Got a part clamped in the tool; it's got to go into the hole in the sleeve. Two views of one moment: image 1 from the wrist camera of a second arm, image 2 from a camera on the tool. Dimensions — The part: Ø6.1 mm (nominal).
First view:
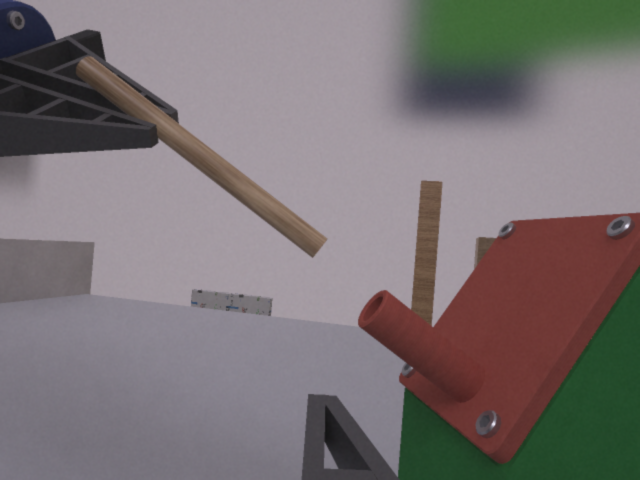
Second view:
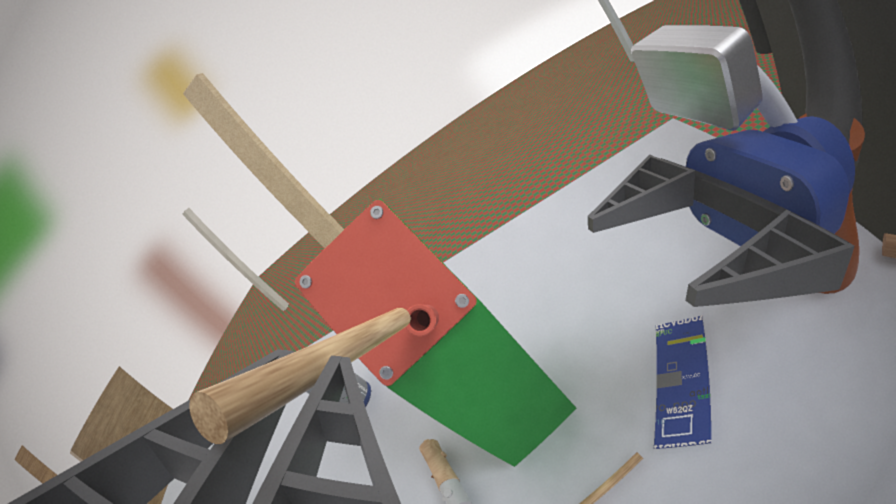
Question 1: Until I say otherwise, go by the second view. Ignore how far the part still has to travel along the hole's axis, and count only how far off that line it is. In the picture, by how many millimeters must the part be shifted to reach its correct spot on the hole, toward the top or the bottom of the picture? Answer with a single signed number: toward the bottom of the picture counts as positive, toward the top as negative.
+1 mm
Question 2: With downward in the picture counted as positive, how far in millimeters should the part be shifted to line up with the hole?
+1 mm
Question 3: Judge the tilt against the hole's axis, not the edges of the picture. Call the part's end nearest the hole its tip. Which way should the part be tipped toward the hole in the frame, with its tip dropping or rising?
dropping
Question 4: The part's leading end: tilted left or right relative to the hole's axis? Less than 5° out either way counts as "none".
Right
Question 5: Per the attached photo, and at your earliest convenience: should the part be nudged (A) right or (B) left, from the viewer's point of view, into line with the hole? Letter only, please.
A
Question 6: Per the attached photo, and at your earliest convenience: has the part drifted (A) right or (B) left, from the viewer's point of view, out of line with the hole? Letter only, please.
B
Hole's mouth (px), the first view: x=371, y=307
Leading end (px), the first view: x=320, y=248
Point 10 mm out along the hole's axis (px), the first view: x=340, y=283
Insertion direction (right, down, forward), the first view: [0.77, 0.61, 0.15]
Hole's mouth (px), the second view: x=419, y=320
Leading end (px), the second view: x=400, y=318
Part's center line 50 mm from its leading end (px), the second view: x=315, y=363
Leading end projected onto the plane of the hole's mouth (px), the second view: x=408, y=316
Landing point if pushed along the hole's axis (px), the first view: x=378, y=294
